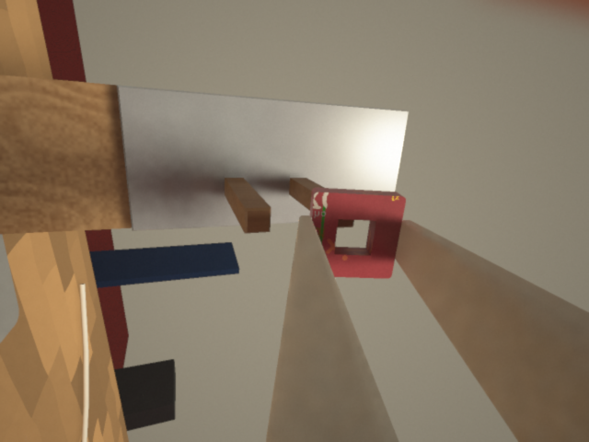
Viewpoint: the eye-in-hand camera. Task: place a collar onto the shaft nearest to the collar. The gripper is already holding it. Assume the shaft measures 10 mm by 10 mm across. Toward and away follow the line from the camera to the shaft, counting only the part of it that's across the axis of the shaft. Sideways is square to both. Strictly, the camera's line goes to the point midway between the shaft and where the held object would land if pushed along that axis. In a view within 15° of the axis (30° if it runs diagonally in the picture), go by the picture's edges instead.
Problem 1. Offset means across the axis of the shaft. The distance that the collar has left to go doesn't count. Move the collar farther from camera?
No

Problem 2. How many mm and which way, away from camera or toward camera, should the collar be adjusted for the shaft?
2.4 mm toward the camera.

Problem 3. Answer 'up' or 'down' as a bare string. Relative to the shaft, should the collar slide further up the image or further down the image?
up

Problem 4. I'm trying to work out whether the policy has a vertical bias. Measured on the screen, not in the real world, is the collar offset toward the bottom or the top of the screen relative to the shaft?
Bottom

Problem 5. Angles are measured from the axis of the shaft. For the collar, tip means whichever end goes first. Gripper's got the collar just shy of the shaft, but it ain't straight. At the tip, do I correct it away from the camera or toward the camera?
Toward

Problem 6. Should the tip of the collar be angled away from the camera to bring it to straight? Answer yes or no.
no

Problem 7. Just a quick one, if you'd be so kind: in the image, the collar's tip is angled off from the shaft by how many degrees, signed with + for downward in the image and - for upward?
-9°

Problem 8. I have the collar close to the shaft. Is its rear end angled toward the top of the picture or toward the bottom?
Bottom

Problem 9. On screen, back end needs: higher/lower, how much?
Higher, 9°
